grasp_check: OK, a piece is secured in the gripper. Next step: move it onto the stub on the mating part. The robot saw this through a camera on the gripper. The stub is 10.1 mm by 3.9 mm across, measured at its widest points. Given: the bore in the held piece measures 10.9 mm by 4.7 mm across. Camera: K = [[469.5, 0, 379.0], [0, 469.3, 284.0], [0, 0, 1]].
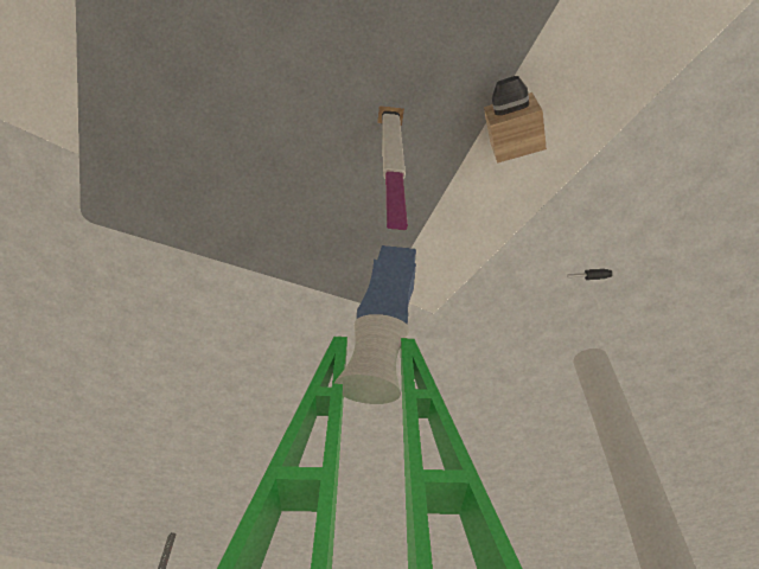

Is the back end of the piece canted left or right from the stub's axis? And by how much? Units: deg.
7° left

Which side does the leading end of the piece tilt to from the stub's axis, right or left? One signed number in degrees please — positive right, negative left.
7

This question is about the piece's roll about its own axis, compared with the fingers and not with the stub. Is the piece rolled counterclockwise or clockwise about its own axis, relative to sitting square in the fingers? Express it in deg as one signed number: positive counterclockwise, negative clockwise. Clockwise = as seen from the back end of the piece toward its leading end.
-1

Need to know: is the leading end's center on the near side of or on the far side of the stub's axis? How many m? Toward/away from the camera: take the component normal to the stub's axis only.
0.0091 m to the far side

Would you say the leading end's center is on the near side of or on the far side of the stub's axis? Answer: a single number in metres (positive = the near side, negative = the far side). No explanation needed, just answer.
-0.0091

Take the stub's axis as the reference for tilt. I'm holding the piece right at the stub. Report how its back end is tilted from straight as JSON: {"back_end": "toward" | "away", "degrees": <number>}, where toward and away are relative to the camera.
{"back_end": "toward", "degrees": 10}

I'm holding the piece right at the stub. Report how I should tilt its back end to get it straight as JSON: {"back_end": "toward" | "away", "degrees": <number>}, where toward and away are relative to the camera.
{"back_end": "away", "degrees": 10}
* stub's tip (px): (397, 226)
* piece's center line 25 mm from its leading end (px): (392, 281)
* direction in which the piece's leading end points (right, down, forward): [0.13, -0.47, 0.87]
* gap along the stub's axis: 0.0130 m
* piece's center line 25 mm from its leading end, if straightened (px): (400, 289)
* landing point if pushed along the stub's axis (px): (397, 241)
